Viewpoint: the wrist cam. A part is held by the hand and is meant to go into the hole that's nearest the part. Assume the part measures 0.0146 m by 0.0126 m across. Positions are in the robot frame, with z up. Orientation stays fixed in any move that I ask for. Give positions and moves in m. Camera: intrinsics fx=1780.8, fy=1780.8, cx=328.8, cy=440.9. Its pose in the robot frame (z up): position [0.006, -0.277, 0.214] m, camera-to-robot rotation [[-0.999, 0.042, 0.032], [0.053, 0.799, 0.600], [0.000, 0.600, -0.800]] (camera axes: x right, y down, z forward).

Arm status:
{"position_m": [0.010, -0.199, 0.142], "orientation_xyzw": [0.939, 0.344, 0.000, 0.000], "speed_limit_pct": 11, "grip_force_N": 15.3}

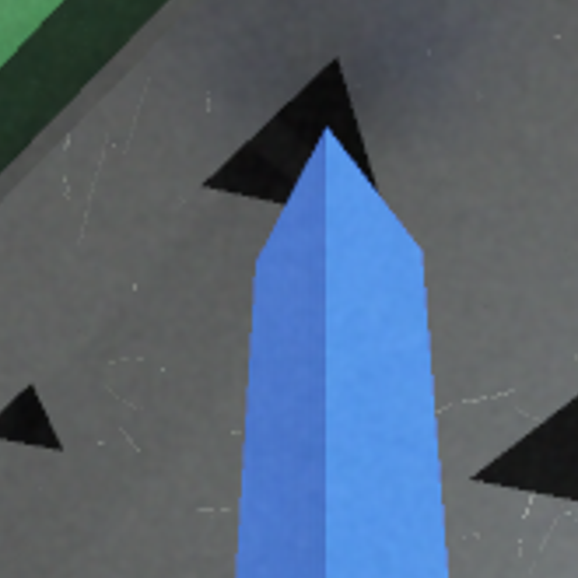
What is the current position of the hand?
[0.010, -0.199, 0.142]

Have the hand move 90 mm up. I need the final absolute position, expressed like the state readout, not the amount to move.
[0.010, -0.199, 0.232]
